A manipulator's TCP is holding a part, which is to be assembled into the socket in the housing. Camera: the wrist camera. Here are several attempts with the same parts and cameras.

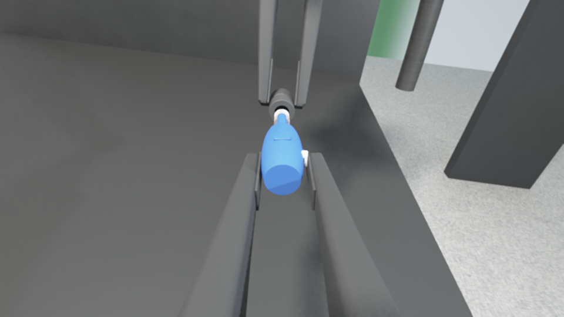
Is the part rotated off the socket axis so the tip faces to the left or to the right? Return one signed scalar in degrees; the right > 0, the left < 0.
0

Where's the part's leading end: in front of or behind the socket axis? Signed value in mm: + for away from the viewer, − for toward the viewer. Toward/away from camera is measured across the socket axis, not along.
0.0

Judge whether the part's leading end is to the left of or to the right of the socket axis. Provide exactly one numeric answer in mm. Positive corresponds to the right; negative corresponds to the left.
0.0

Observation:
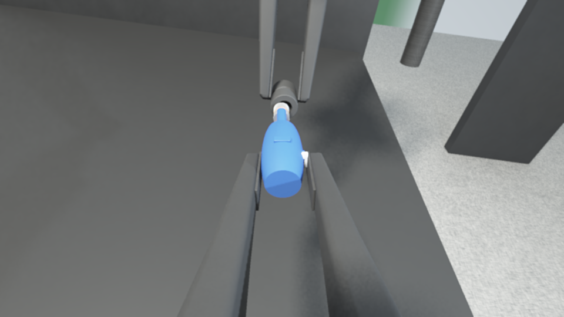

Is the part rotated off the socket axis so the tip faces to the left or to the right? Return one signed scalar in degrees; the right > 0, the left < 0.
0

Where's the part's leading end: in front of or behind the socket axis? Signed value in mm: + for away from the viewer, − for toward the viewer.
0.6

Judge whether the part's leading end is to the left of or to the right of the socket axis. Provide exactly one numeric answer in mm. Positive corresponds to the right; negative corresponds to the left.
-1.8
